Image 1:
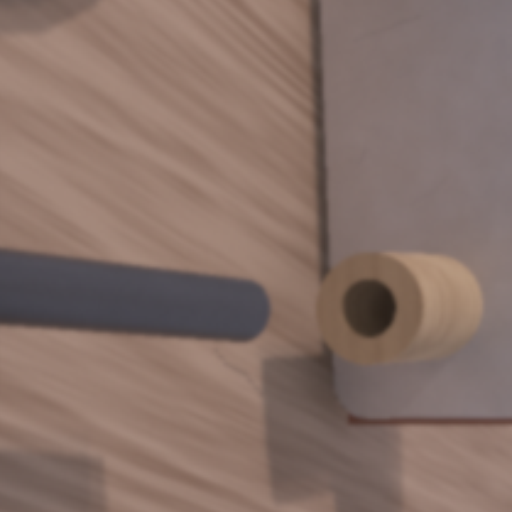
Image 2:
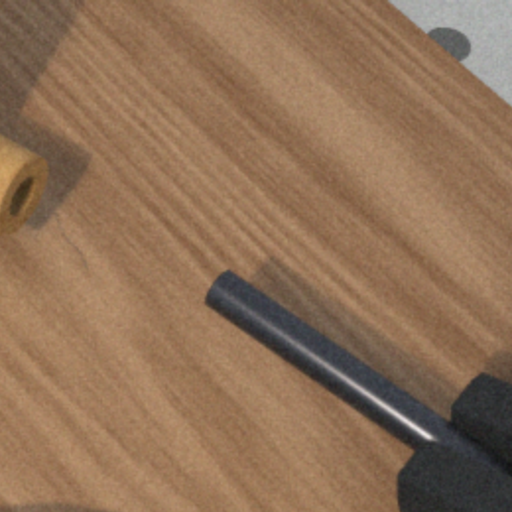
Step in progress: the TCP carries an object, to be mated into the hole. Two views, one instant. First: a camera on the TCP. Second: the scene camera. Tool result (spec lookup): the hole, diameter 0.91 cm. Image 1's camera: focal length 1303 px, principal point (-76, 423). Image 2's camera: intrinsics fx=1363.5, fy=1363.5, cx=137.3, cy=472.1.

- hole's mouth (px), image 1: (367, 308)
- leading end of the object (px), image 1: (244, 311)
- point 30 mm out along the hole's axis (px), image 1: (267, 310)
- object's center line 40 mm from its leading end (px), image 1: (23, 289)
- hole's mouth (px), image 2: (23, 196)
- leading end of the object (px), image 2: (216, 286)
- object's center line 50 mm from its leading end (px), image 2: (436, 439)
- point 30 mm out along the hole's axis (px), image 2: (148, 267)
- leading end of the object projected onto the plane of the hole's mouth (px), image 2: (22, 178)
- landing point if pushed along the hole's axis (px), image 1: (402, 307)
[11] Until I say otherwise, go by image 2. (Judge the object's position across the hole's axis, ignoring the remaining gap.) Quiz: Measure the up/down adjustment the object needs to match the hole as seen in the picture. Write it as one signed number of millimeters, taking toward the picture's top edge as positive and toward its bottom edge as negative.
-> -3.1 mm
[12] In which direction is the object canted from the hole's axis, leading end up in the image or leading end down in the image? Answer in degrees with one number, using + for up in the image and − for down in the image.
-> +5
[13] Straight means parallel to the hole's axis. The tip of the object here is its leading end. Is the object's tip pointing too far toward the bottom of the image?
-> No
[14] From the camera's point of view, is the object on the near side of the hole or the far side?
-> The near side.
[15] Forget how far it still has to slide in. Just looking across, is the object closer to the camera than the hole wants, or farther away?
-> closer
